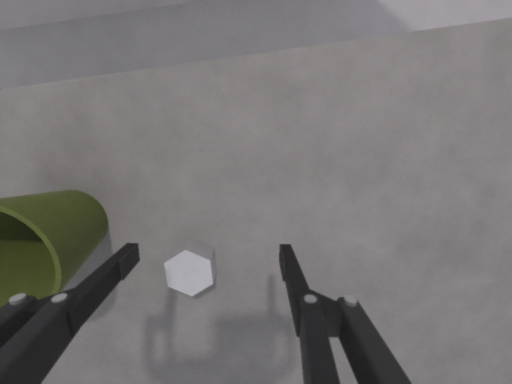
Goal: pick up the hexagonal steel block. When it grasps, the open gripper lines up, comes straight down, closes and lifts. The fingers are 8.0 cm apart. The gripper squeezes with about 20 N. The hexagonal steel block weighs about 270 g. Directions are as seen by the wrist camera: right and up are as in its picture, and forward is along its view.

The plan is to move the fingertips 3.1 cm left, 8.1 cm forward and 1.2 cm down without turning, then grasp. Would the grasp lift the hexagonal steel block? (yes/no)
no
